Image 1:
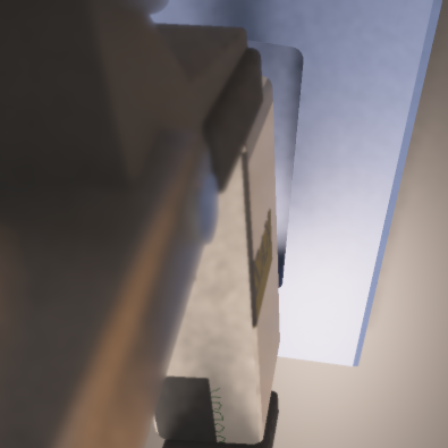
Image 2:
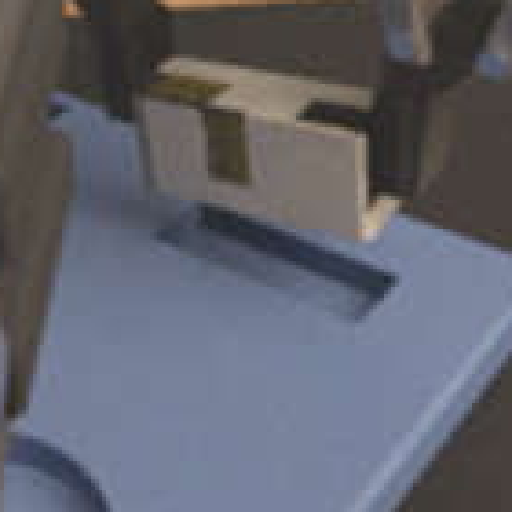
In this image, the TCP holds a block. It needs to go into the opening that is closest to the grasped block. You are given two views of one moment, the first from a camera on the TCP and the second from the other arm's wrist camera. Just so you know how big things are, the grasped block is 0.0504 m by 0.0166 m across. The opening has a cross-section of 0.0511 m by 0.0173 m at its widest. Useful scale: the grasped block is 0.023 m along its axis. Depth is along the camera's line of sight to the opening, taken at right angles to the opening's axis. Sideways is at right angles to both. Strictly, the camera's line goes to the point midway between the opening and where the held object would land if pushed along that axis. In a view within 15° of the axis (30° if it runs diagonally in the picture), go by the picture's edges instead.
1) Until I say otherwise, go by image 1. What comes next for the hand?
Swing the block's tail end 3.9 degrees away from the camera, pivoting on its leading end. Twist it 5.6 degrees clockwise, as seen from its tail end. Then push it straight in.
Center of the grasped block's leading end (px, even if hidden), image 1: [226, 228]
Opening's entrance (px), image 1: [245, 180]
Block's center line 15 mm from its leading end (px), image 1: [205, 282]
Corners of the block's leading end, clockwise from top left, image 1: [157, 73], [269, 78], [277, 343], [195, 339]
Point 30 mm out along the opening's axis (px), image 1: [206, 285]
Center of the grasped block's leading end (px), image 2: [269, 194]
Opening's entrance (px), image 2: [271, 256]
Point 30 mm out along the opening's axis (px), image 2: [267, 133]
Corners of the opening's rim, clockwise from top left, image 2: [149, 237], [198, 198], [402, 277], [358, 326]
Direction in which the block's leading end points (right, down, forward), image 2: [0.10, 0.90, 0.43]
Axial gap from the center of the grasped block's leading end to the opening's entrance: 16 mm
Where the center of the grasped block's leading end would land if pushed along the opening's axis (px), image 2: [271, 257]
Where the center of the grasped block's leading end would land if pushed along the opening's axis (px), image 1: [244, 180]
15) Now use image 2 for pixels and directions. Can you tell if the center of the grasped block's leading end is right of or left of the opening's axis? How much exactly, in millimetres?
0 mm
